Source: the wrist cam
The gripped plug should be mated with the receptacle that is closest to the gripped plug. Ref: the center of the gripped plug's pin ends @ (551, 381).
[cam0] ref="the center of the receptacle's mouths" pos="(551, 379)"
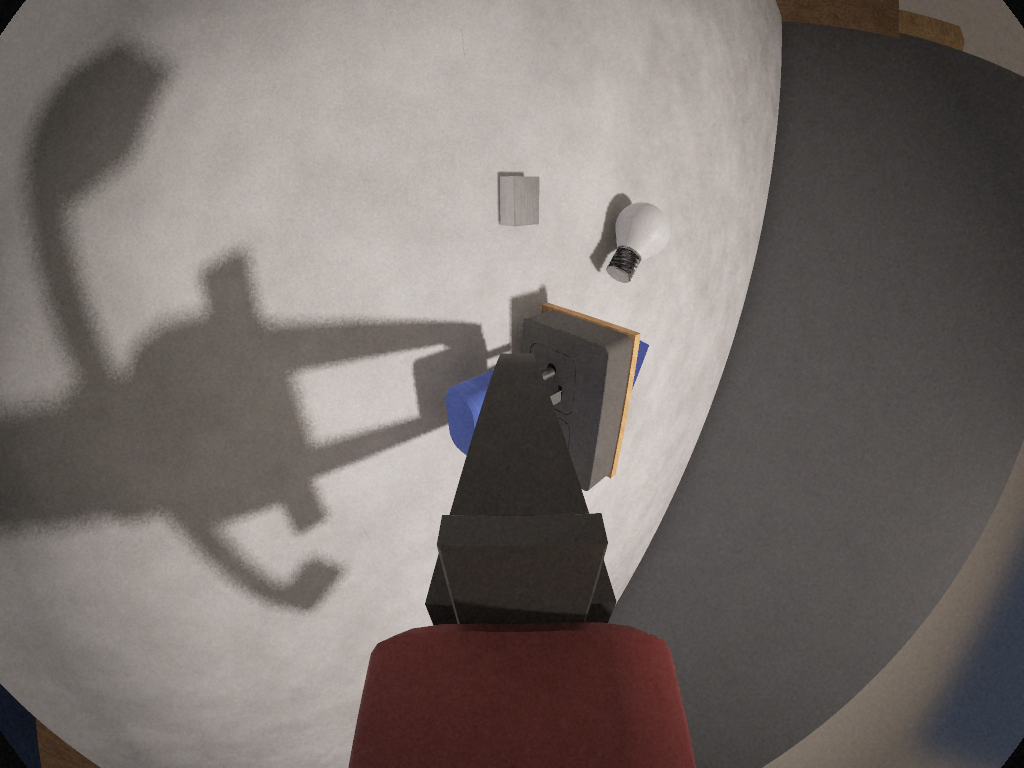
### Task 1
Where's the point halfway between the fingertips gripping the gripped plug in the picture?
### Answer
(516, 395)
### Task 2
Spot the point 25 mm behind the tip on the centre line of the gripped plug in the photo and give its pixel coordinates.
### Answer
(515, 399)
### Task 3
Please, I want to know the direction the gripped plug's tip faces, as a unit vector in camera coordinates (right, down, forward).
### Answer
[0.74, -0.33, 0.59]
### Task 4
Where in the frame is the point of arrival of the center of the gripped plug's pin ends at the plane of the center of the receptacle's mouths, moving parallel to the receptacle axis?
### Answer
(554, 380)
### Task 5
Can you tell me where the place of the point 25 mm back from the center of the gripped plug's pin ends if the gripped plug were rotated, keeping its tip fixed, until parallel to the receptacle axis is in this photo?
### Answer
(515, 399)
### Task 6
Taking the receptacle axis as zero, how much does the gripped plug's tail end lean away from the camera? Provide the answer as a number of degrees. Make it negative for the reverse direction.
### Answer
0.0
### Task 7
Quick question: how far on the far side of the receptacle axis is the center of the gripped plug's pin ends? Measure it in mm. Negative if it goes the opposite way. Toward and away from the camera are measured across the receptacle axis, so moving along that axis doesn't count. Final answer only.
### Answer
-2
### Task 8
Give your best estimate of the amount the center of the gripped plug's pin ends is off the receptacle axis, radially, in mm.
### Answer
2
